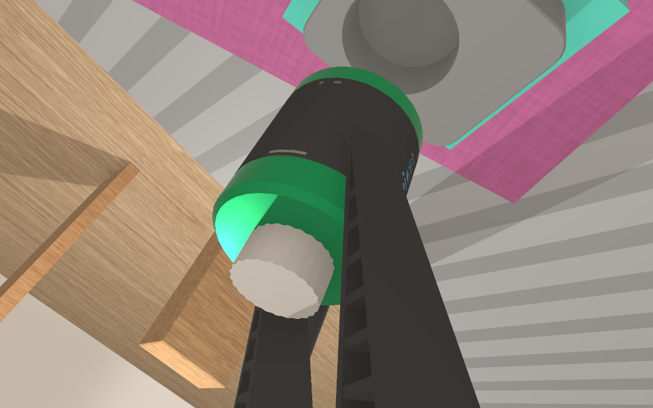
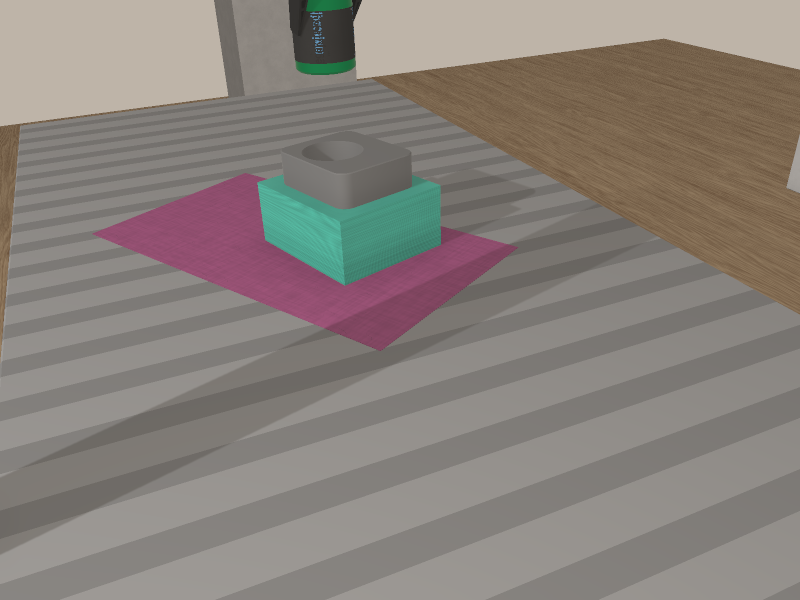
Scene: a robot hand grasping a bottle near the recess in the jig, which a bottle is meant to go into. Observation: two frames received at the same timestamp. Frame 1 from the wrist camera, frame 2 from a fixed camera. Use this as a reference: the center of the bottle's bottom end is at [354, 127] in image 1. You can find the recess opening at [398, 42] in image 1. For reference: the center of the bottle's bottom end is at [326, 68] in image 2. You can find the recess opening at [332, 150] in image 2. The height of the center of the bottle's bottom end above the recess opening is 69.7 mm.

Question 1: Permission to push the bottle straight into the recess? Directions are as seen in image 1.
Yes. It's lined up and straight, so push it straight in.
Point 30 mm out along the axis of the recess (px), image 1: [382, 75]
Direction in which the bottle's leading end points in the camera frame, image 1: [0.32, -0.69, 0.65]
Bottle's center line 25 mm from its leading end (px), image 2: [323, 37]
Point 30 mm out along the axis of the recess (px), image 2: [329, 116]
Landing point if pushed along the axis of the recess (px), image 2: [332, 150]
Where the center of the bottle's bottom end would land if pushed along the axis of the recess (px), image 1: [397, 39]
